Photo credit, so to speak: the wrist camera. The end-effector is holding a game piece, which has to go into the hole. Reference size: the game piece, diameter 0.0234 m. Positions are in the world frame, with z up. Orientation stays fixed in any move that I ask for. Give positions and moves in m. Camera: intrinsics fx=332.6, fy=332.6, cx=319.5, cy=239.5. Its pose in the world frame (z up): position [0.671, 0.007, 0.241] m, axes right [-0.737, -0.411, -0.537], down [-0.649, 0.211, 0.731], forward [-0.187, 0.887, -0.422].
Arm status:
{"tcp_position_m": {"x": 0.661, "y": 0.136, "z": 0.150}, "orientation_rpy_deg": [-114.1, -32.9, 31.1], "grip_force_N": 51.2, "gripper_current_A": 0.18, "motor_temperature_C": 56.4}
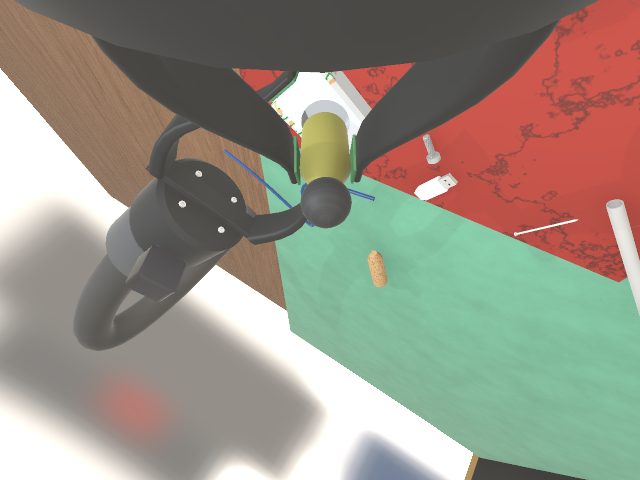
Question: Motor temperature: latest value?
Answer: 56.4 C
